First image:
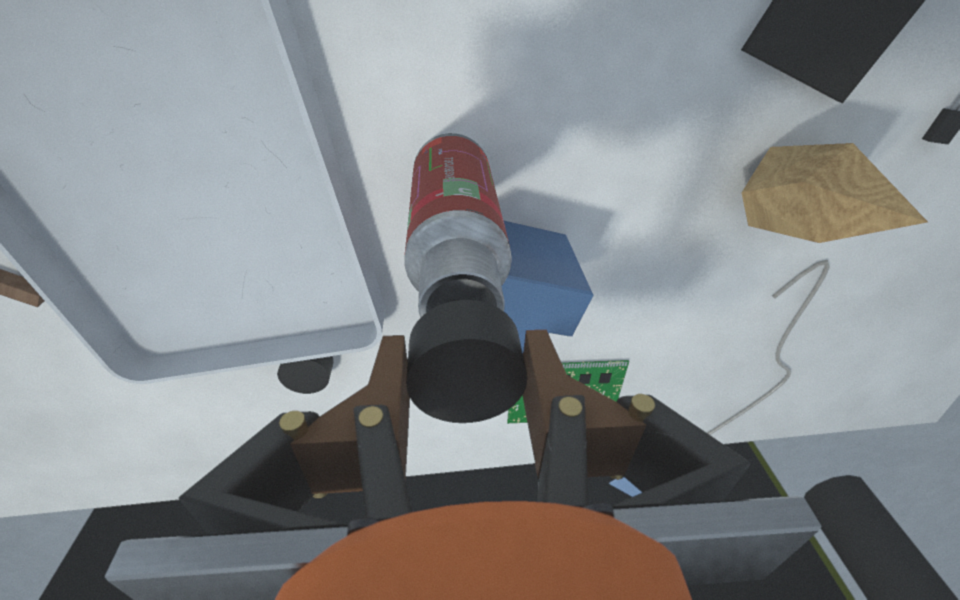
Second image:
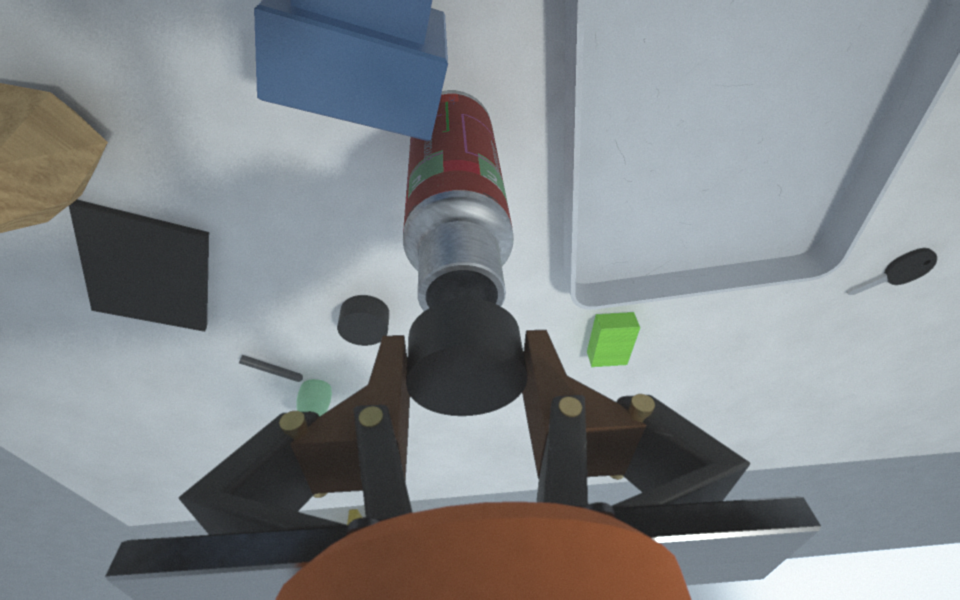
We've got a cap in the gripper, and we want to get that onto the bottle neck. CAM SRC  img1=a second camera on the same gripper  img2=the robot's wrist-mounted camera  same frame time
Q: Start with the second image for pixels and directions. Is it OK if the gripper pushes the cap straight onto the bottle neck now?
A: Yes. It's lined up and straight, so slide it straight on.
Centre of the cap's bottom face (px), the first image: (464, 343)
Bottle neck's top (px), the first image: (461, 308)
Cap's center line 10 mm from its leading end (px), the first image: (466, 369)
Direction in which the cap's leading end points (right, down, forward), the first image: [-0.08, -0.60, 0.80]
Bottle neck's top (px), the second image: (462, 297)
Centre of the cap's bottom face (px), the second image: (464, 337)
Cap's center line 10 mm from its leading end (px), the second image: (466, 367)
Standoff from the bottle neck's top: 15.2 mm
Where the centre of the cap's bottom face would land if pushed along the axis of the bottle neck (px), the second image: (462, 297)
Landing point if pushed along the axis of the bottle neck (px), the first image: (461, 308)
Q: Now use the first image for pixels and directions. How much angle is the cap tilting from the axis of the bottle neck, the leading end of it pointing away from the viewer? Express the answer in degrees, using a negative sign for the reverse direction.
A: 0
